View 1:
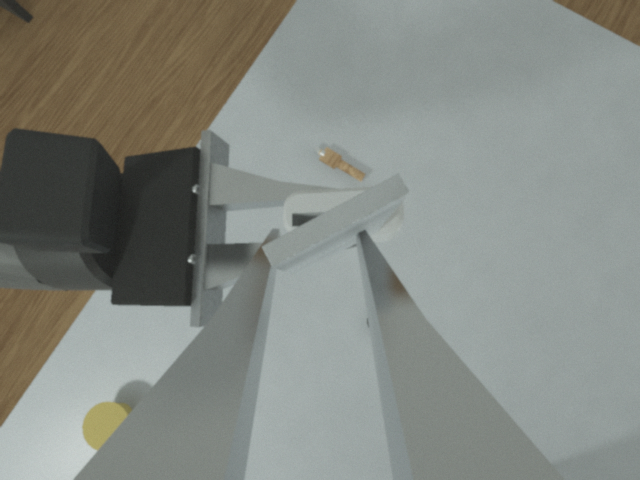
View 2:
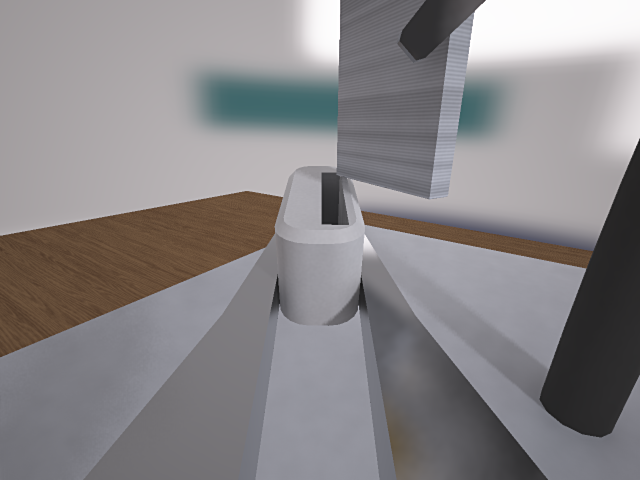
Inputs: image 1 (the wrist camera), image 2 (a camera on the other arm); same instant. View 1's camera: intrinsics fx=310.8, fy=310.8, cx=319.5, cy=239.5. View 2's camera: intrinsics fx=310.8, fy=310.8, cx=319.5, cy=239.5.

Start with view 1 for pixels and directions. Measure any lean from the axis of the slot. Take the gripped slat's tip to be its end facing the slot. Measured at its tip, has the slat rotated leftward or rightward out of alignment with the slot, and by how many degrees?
Leftward, 9°
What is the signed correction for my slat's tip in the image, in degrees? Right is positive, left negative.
9°
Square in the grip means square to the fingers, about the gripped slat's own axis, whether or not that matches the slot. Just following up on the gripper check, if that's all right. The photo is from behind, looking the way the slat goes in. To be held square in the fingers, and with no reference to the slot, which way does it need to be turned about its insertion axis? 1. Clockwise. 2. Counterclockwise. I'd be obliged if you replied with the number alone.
1
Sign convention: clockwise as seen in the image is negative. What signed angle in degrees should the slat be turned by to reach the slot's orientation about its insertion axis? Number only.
-29
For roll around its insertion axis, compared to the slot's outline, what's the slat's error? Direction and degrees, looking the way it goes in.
Counterclockwise 29°
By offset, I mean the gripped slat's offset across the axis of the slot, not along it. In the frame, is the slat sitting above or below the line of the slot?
Below
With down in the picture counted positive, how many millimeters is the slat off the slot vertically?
12 mm
